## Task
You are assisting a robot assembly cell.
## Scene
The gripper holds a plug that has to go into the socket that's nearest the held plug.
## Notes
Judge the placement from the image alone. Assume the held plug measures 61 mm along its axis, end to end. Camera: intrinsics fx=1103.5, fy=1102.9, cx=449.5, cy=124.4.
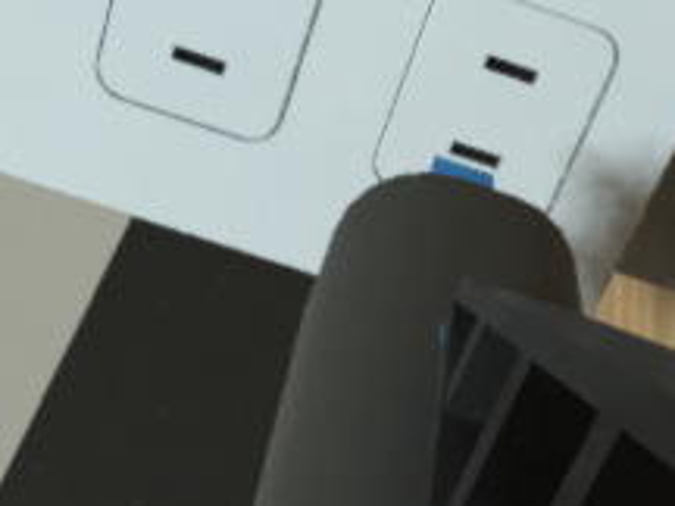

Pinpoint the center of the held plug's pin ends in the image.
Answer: [440, 220]

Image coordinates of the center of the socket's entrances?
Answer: [492, 113]

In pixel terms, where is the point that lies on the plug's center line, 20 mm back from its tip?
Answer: [434, 327]

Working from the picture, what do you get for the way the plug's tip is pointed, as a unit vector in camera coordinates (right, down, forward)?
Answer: [0.02, -0.39, 0.92]

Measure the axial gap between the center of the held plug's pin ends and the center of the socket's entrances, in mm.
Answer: 28.0 mm

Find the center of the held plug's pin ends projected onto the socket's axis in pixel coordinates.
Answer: [492, 222]

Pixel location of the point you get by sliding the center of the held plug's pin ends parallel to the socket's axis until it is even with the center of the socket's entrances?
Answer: [450, 111]

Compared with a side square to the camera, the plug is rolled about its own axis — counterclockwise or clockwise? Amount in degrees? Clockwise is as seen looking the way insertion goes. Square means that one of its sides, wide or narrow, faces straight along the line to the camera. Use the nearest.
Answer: Clockwise, 17°

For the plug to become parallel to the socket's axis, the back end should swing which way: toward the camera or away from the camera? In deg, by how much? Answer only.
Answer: Away, 2°

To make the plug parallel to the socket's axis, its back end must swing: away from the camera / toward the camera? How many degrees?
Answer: Away, 2°
